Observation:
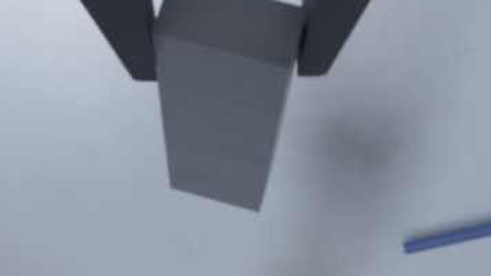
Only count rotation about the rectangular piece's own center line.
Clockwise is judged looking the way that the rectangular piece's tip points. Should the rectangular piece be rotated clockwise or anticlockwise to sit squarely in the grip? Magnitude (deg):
17 deg anticlockwise
